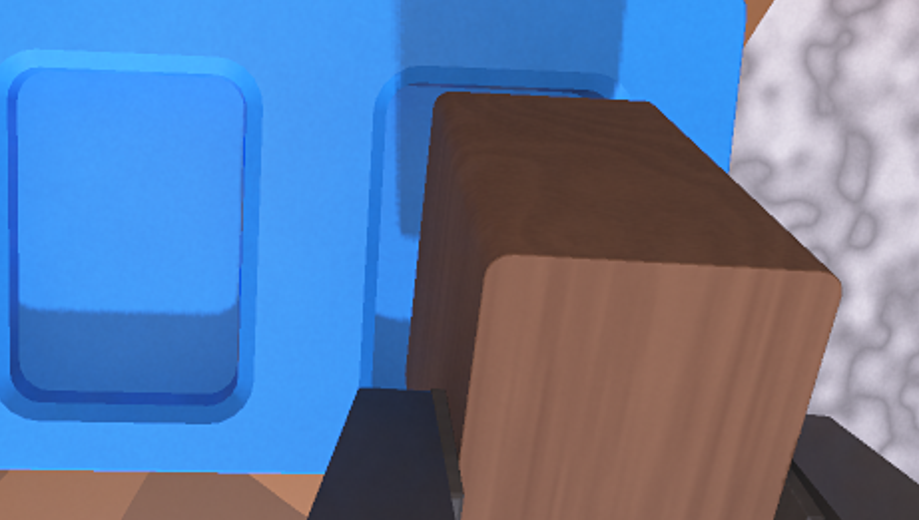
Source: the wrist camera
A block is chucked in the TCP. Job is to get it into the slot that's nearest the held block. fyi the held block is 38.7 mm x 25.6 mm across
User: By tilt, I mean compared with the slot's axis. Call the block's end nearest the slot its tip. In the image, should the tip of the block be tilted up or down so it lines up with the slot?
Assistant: down

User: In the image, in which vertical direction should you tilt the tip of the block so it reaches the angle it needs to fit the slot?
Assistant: Down

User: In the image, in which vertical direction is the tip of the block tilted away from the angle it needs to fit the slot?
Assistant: Up

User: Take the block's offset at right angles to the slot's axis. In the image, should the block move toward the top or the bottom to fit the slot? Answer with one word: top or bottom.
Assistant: bottom
